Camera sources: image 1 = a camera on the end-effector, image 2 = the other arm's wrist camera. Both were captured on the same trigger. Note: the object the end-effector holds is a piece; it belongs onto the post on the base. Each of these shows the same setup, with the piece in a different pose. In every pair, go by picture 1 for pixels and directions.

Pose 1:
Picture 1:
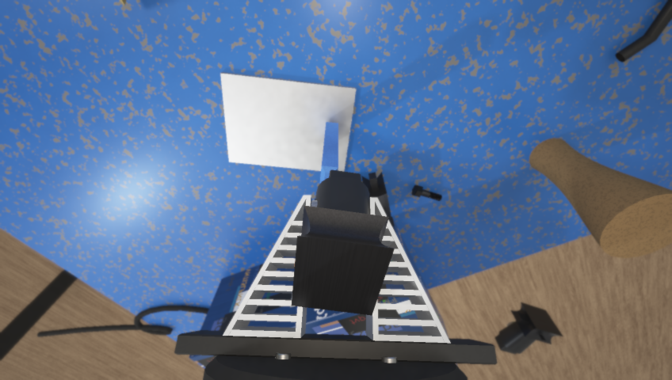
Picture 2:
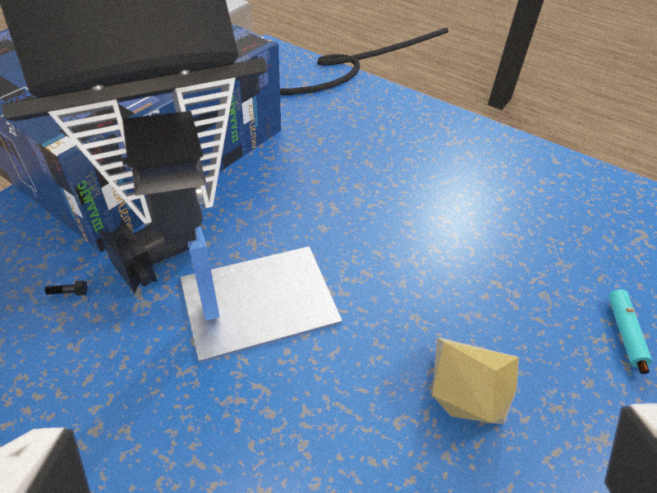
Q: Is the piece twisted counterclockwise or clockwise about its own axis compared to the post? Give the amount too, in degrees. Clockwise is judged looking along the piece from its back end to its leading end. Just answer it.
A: 1° clockwise
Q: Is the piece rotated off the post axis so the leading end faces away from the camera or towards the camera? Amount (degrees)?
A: 0°
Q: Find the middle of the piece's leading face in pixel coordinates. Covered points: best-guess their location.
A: (342, 189)
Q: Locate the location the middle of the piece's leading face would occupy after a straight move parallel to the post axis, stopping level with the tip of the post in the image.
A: (342, 182)
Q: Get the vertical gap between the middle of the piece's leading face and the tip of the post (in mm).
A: 6.2

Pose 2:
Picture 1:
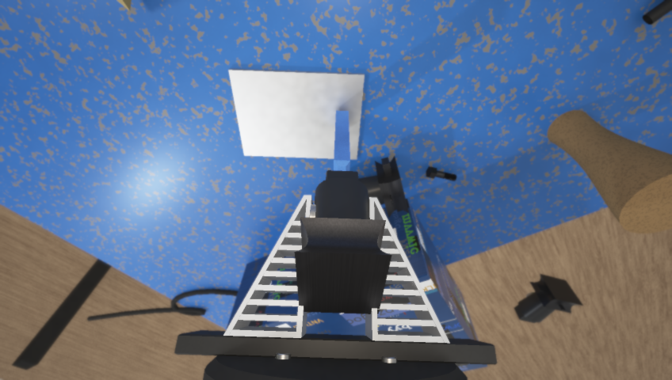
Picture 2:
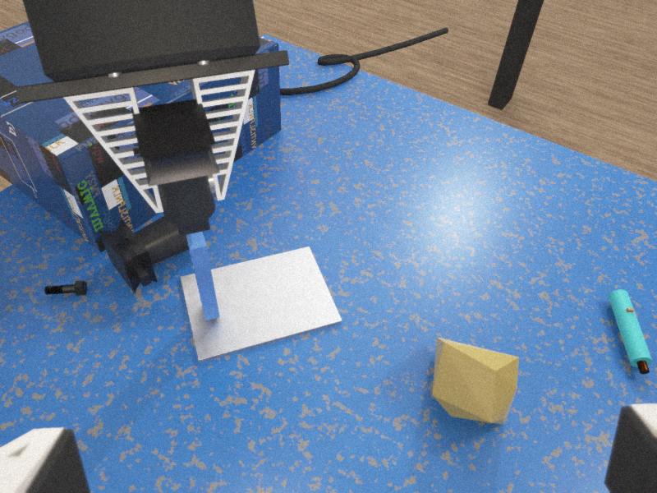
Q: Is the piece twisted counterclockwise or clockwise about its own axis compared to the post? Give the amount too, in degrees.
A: 0°
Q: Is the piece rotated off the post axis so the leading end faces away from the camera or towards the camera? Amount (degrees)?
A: 0°
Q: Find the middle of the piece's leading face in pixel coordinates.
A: (341, 188)
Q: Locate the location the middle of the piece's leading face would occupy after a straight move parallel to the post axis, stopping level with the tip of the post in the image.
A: (341, 174)
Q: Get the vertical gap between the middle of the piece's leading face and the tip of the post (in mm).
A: 10.7
